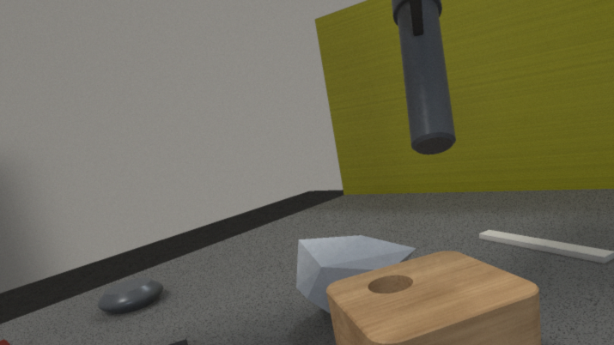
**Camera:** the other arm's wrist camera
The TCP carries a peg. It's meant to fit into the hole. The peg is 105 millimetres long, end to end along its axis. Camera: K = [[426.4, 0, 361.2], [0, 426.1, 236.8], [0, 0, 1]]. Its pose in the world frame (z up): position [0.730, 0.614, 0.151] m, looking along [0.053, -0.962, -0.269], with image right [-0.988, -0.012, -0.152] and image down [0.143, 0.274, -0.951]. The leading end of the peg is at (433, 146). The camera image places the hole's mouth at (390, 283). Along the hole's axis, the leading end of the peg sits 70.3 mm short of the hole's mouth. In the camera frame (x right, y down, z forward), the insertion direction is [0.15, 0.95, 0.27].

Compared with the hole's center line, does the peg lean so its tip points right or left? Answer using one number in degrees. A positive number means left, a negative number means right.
1.1
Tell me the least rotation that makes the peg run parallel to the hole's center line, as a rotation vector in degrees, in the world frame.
[-30, 3, 0]
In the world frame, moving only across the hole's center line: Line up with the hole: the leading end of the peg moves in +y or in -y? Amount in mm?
+y, 23.9 mm
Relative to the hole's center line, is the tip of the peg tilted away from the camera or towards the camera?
towards
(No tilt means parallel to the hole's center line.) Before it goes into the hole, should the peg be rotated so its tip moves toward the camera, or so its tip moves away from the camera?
It should be rotated so its tip moves away from the camera.
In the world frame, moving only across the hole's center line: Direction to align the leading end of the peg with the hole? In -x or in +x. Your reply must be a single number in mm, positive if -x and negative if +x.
-35.8
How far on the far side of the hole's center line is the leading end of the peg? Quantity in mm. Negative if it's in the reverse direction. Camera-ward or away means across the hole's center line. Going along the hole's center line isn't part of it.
26.4
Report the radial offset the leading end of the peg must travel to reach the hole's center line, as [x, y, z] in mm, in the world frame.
[35.8, 23.9, 0.0]
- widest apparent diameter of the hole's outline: 46 px
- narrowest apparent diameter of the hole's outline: 17 px
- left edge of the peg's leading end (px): (415, 148)
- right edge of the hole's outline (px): (413, 281)
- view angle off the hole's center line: 67.6 degrees
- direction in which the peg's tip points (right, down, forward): [0.07, 0.97, -0.25]
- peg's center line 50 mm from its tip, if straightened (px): (423, 53)
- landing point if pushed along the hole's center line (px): (445, 261)
